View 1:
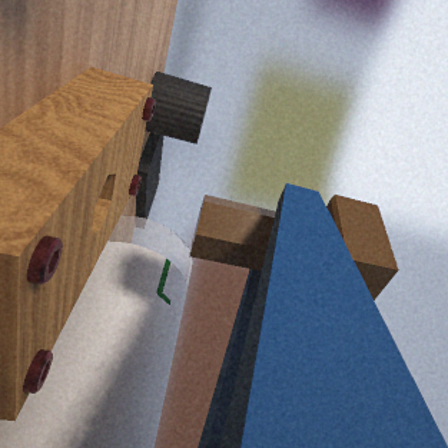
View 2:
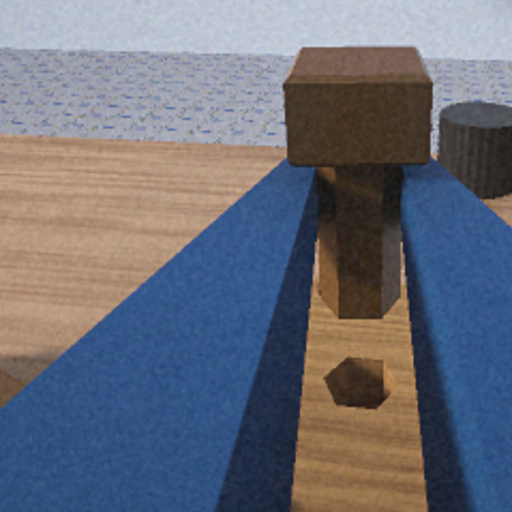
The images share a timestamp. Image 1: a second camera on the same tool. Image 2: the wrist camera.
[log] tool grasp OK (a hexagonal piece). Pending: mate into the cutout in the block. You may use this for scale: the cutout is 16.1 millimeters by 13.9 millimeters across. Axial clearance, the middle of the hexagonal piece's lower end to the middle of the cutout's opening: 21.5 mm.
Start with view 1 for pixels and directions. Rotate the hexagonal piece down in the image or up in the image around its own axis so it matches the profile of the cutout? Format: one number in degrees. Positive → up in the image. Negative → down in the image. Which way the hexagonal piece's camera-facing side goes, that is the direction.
8
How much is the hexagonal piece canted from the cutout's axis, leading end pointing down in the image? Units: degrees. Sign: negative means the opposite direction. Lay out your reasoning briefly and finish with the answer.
Leading end at [197, 224]
30 mm back along its center line: [312, 249]
If it were straight, that would be at [312, 249]
The difference has a component of 0.0 px up in the image
At about 3.94 px/mm, that's 0.0 / 3.94 = 0.0 mm
Its back end leans asin(0.0 / 30) = 0° that way
Final answer: 0
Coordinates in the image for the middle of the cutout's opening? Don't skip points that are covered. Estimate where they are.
[104, 203]
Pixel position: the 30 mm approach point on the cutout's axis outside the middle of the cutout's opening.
[231, 231]
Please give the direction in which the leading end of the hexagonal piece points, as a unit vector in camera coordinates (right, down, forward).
[-0.94, -0.25, -0.22]
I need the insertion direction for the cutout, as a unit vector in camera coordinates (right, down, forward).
[-0.94, -0.25, -0.22]
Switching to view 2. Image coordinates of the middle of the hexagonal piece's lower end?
[360, 297]
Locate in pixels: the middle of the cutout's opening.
[360, 381]
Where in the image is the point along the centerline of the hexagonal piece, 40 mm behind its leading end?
[358, 99]
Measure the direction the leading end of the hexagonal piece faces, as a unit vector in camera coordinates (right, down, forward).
[0.01, 0.92, 0.40]
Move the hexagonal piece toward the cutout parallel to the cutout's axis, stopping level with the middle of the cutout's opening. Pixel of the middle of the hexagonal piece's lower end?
[360, 381]
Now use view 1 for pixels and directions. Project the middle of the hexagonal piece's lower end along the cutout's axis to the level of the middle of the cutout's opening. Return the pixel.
[104, 203]
